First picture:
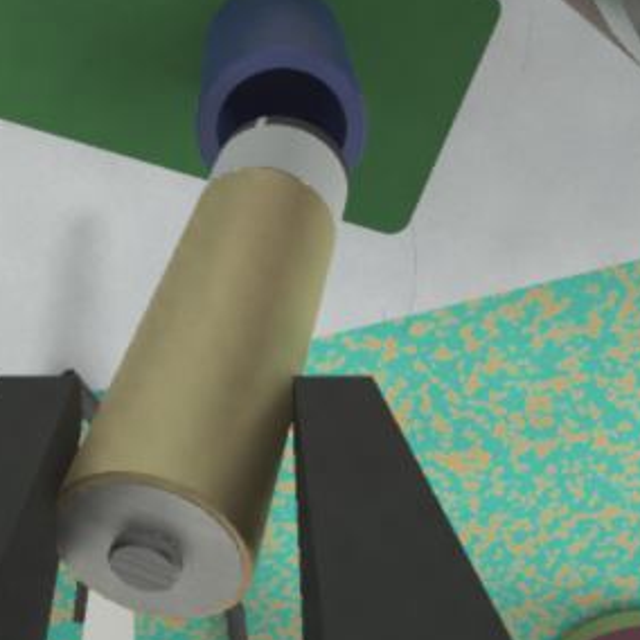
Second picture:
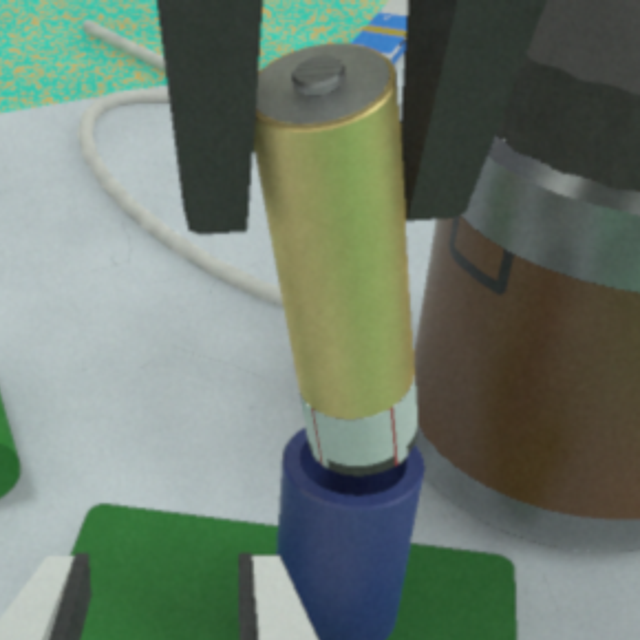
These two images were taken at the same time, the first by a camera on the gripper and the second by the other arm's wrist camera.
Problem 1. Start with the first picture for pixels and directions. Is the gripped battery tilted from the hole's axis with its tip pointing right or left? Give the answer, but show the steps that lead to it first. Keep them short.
Tip at (284, 173)
50 mm back along its center line: (148, 553)
If it were straight, that would be at (312, 496)
The difference has a component of 172.6 px left
At about 15.46 px/mm, that's 172.6 / 15.46 = 11.2 mm
Its tail end leans asin(11.2 / 50) = 13° that way, so its tip points right
Answer: right
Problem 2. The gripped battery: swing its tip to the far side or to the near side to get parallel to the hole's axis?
far side
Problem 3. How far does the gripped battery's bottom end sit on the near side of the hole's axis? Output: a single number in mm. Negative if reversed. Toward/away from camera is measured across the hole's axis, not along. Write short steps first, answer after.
The first picture: tip at (284, 173), hole at (281, 130)
The second picture: tip at (362, 434), hole at (353, 459)
Let g be the gap along the axis, d the offset away from the first picture's camera, and s the offset to the right in the first picture
s ≈ -0.2 mm
In the first picture it looks 4.7 mm out along the axis: 0.37 g + 0.93 d = 4.7
In the second picture it looks 3.4 mm out along the axis: 0.76 g - 0.6 d + 0.26 s = 3.4
Solving: g = 6.5 mm, d = 2.5 mm
Answer: -2.5
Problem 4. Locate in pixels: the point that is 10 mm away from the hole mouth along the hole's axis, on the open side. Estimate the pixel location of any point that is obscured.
(284, 165)
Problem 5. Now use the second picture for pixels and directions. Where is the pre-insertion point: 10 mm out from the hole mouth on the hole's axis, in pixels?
(360, 401)
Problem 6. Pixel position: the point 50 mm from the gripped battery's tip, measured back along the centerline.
(319, 82)
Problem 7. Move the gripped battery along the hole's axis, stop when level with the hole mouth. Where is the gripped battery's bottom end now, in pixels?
(358, 471)
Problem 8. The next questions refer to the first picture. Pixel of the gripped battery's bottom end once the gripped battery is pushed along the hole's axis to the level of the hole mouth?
(282, 150)
